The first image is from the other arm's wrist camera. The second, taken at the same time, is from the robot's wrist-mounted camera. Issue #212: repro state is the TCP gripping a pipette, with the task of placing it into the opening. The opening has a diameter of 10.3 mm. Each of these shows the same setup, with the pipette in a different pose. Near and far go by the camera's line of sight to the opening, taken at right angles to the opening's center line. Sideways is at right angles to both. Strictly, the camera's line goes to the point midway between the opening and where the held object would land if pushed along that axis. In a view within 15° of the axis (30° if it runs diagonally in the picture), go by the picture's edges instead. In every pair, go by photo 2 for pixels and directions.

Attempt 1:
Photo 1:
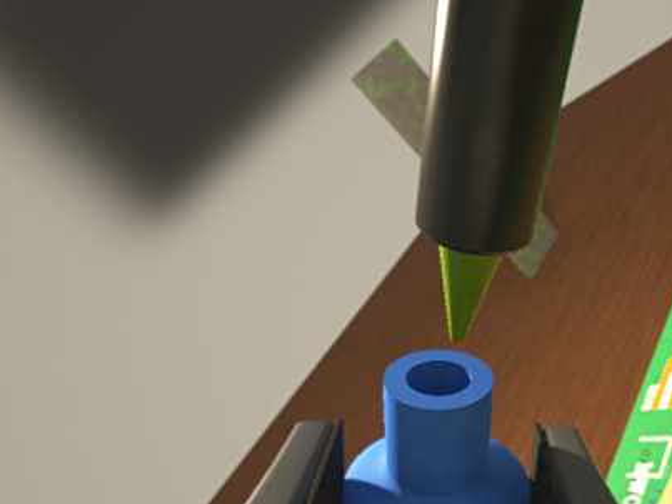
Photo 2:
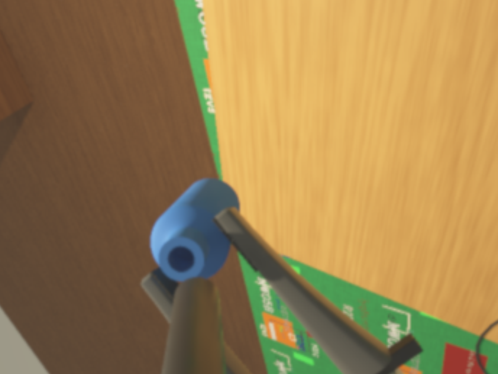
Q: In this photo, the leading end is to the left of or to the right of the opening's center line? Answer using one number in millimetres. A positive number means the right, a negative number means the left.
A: +9
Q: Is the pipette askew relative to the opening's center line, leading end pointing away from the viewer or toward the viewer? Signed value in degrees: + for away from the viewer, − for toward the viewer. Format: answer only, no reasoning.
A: +4
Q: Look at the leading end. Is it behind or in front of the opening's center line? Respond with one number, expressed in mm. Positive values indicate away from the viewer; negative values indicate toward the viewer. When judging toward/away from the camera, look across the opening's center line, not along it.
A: +1

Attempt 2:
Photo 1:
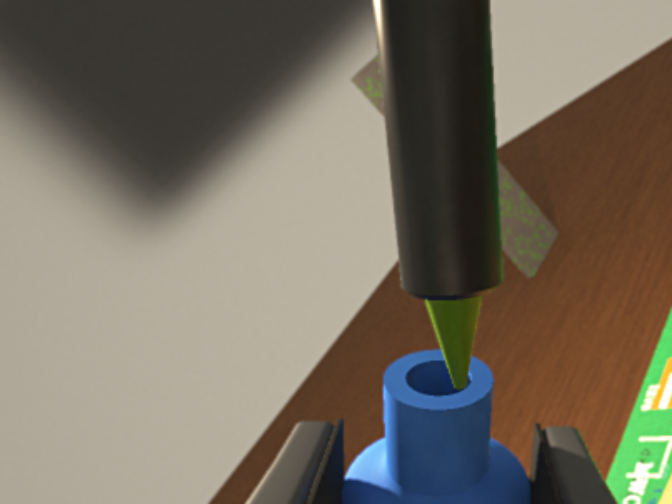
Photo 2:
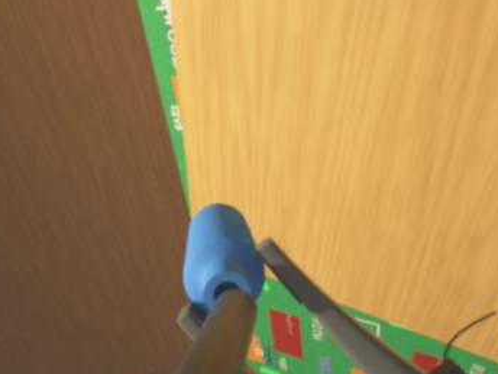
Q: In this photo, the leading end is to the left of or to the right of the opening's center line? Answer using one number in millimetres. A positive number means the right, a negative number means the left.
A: +5
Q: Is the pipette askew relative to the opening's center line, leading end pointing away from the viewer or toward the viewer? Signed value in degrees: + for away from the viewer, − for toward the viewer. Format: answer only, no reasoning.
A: +5
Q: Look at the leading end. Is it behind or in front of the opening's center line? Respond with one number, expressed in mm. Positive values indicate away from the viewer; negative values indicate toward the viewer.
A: +1

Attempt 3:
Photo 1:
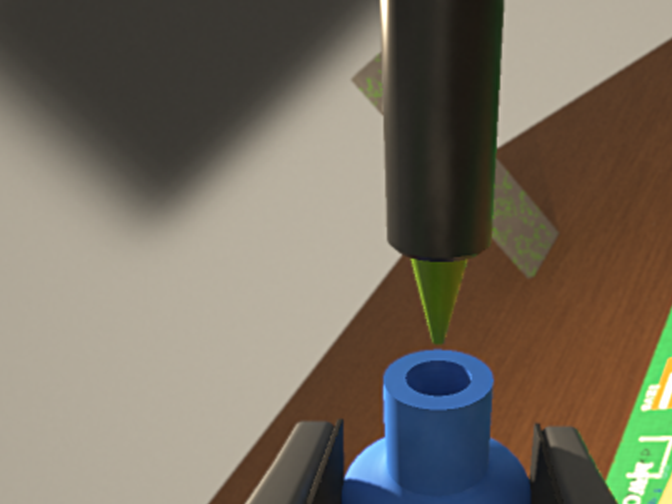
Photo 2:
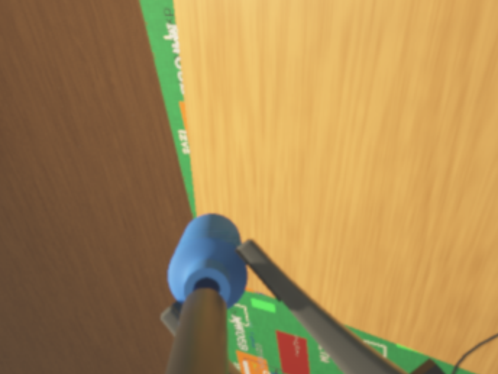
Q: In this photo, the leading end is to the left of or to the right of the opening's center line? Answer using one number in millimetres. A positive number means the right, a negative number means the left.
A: 0
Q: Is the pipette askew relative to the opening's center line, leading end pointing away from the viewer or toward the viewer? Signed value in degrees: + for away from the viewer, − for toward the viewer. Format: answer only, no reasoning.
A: 0
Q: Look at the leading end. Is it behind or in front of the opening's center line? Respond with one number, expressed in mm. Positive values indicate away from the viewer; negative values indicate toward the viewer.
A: 0

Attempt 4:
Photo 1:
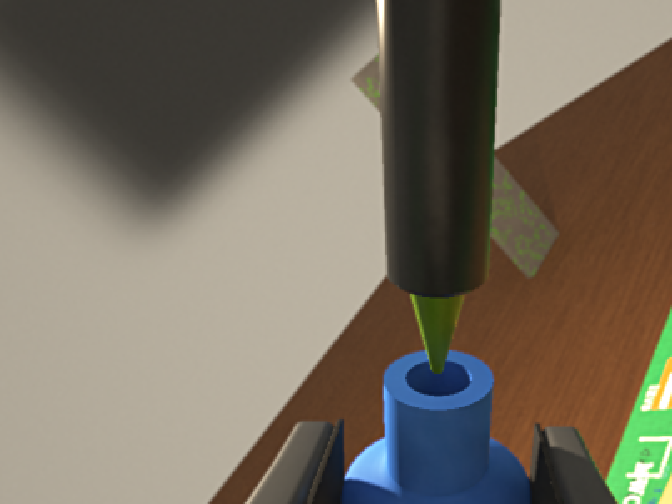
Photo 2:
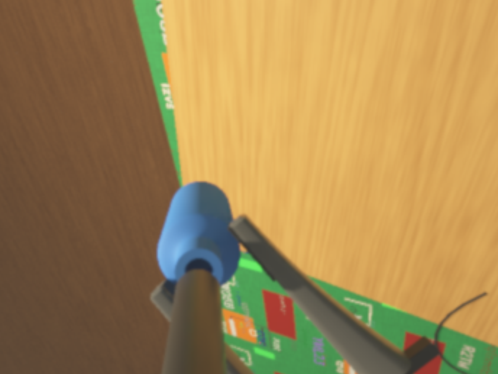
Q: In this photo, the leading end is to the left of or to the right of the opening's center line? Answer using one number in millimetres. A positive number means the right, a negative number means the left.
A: 0
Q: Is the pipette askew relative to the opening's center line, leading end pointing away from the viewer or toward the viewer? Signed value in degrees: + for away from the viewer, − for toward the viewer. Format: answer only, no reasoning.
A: 0
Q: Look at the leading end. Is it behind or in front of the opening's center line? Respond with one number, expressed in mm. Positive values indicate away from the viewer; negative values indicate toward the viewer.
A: 0
